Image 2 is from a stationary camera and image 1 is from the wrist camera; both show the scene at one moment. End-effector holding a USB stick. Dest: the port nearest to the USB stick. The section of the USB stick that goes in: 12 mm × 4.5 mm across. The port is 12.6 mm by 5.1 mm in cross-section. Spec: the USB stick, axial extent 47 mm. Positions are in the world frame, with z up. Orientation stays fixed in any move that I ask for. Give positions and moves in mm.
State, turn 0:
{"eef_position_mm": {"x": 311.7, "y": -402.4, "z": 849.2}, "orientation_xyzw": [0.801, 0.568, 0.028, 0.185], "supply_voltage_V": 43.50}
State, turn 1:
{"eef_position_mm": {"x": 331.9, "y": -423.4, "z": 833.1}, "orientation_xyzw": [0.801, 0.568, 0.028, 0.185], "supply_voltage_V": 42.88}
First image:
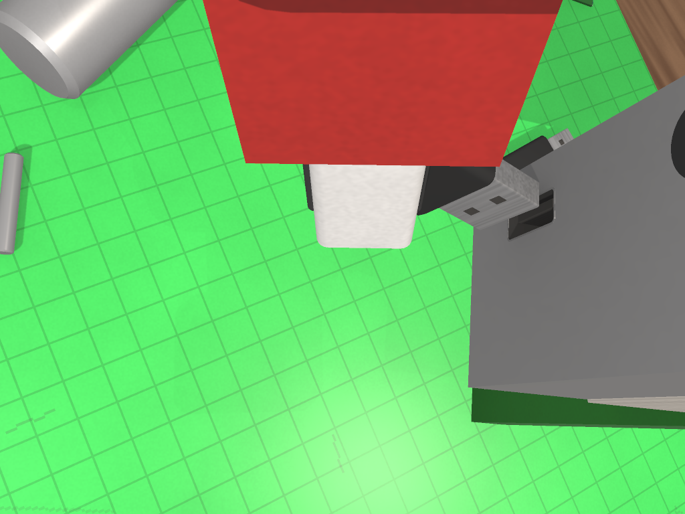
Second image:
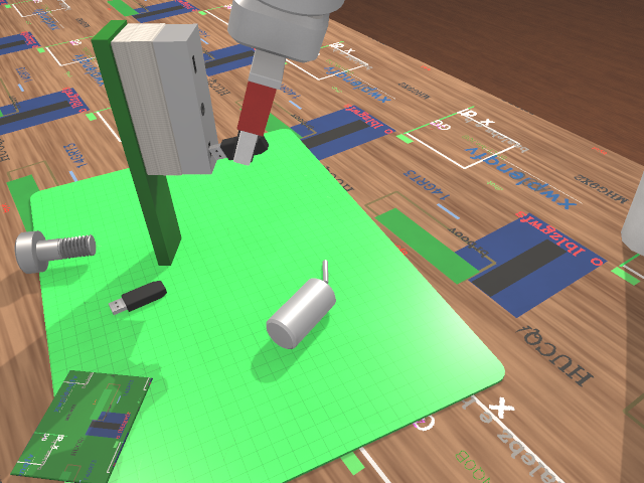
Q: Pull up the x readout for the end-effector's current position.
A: 331.9
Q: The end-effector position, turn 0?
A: {"x": 311.7, "y": -402.4, "z": 849.2}
